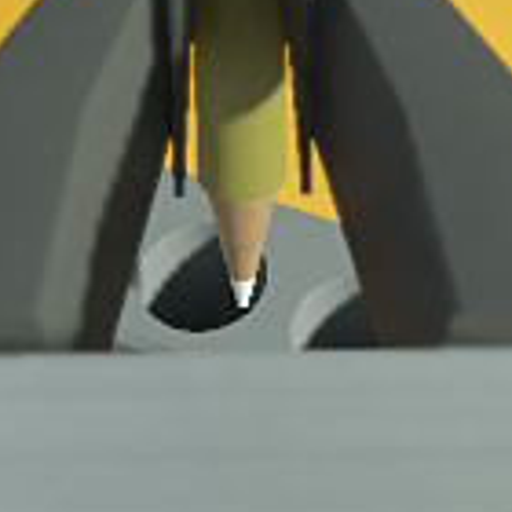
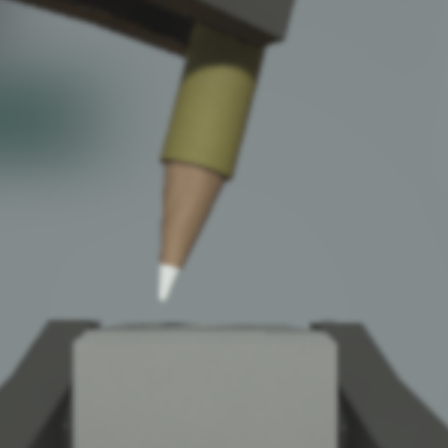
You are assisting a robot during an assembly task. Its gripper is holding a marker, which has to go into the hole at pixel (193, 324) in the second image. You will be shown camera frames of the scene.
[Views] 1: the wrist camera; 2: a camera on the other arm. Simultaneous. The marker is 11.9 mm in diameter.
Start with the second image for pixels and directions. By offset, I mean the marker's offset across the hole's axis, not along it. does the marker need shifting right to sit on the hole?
yes
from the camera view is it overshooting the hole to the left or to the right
to the left
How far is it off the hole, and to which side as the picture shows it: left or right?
5.0 mm to the left
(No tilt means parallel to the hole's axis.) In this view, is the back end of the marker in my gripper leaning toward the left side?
No
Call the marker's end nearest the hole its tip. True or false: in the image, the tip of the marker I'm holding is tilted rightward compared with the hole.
False
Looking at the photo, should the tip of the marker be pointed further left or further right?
It should be pointed further right.
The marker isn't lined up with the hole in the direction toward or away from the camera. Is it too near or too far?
Too near
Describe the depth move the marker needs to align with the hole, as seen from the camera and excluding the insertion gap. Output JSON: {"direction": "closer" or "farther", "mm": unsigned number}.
{"direction": "farther", "mm": 9.1}
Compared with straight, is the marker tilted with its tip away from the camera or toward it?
It's tilted with its tip toward the camera.
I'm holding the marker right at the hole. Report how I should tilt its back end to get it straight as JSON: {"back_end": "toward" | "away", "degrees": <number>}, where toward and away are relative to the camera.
{"back_end": "toward", "degrees": 2}
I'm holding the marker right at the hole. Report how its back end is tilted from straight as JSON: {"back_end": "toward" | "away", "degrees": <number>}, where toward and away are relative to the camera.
{"back_end": "away", "degrees": 2}
